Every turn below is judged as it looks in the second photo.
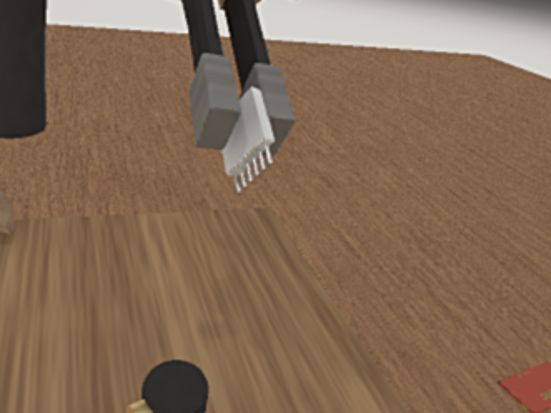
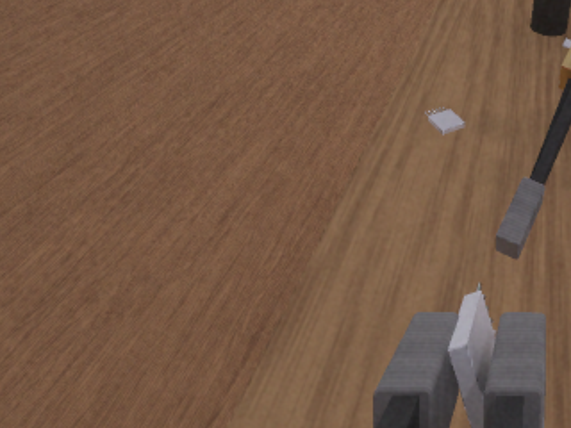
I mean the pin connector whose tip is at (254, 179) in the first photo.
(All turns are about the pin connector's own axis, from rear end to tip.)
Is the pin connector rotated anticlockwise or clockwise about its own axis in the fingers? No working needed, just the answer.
anticlockwise
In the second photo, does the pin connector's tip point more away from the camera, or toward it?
away
